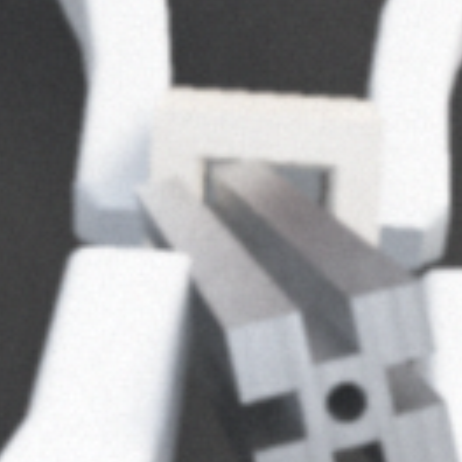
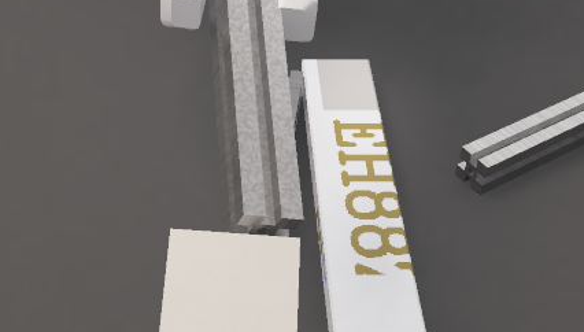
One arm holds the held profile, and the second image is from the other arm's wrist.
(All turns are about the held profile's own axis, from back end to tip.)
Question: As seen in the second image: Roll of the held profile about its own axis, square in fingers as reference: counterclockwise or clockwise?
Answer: clockwise
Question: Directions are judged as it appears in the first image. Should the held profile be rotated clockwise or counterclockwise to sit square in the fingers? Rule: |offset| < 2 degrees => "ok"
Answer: clockwise
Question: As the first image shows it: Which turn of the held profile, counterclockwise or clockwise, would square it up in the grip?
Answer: clockwise
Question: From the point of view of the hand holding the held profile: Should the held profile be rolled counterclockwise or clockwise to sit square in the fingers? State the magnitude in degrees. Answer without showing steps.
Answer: clockwise, 16 degrees
